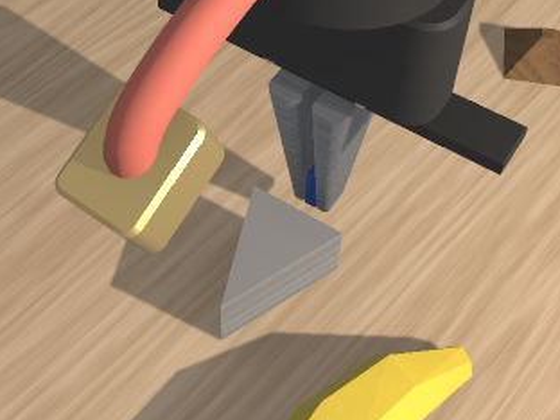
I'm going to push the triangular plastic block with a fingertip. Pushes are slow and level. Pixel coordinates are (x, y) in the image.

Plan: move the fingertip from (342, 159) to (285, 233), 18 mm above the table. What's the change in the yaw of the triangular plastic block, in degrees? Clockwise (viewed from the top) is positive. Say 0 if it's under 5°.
0
